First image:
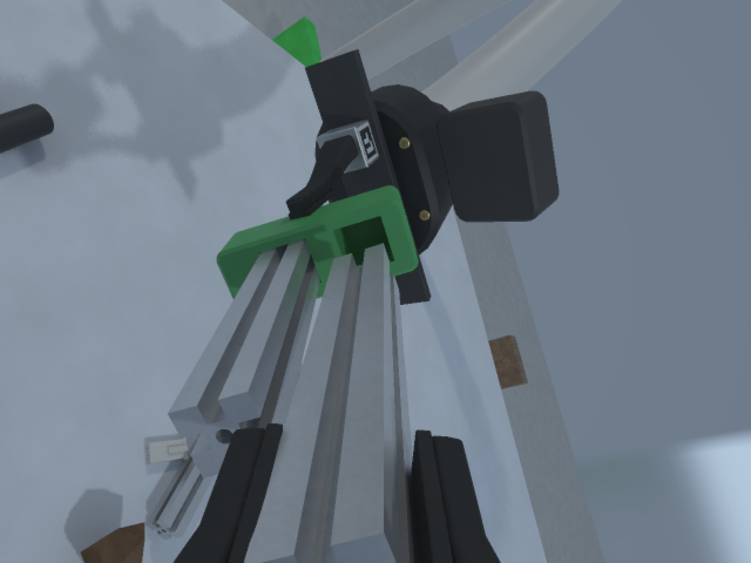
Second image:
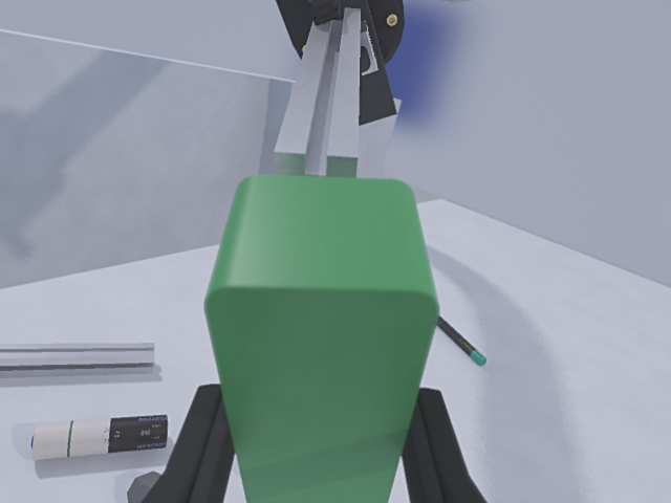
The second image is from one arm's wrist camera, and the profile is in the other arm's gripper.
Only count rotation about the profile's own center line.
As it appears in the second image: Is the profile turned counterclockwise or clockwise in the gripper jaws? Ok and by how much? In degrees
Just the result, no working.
21.7° clockwise
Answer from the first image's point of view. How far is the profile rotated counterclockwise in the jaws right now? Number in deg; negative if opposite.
21.7
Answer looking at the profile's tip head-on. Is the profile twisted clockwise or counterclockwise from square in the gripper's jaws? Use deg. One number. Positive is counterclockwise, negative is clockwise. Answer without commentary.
-21.7
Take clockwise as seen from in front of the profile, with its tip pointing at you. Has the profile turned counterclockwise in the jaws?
No
